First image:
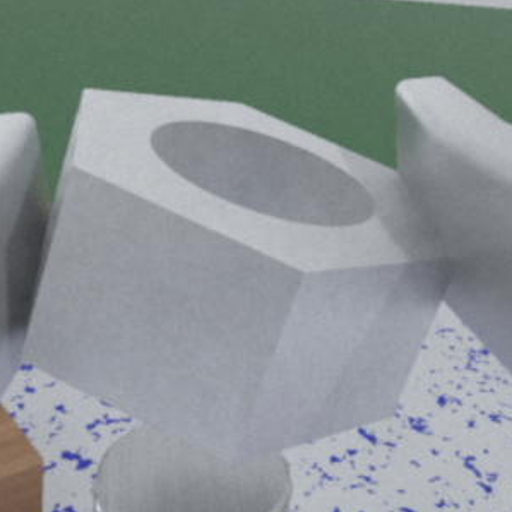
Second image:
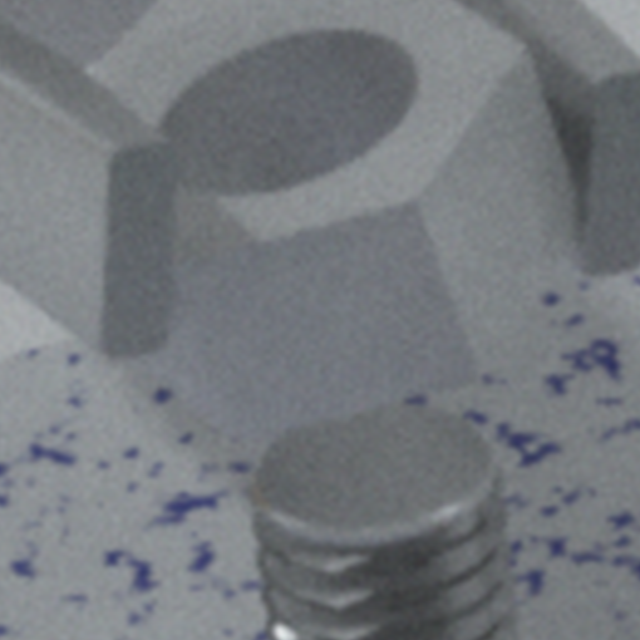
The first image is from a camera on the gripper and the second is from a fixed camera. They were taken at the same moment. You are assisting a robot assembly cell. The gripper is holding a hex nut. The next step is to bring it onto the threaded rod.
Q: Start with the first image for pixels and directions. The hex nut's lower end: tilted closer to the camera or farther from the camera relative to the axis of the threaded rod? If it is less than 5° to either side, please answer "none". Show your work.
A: If it were straight, the hex nut would be seen about 58° from end-on
It's seen about 60° from end-on
Its upper end leans 60 - 58 = 2° farther from the camera, so its lower end points closer to the camera
=> none
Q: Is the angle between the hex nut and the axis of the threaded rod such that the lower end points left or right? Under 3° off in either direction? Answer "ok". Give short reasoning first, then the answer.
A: Lower end at (209, 332)
20 mm back along its center line: (264, 173)
If it were straight, that would be at (225, 166)
The difference has a component of 40.1 px right
At about 9.65 px/mm, that's 40.1 / 9.65 = 4.2 mm
Its upper end leans asin(4.2 / 20) = 12° that way, so its lower end points left
=> Left
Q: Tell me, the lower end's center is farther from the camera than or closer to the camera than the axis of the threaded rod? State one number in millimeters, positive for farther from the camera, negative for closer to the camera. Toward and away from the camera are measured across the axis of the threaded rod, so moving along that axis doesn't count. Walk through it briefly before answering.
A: The first image: lower end at (209, 332), threaded rod at (195, 470)
The second image: lower end at (352, 289), threaded rod at (373, 464)
Let g be the gap along the axis, d the offset away from the first image's camera, and s the offset to the right in the first image
s ≈ 0.0 mm
In the first image it looks 14.6 mm out along the axis: 0.77 g + 0.64 d = 14.6
In the second image it looks 16.0 mm out along the axis: 0.85 g - 0.49 d - 0.18 s = 16.0
Solving: g = 18.9 mm, d = 0.1 mm
=> 0.1
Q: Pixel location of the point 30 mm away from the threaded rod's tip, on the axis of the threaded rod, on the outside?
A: (217, 244)
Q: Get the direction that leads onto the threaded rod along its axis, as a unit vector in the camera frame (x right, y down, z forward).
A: [-0.14, 0.92, 0.35]
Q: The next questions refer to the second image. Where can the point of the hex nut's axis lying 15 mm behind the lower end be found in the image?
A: (303, 159)
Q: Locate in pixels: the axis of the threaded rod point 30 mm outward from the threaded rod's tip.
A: (338, 182)
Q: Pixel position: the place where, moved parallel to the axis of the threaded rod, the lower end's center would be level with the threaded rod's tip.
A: (374, 465)
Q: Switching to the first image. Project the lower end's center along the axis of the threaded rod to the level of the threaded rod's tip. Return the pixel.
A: (195, 469)
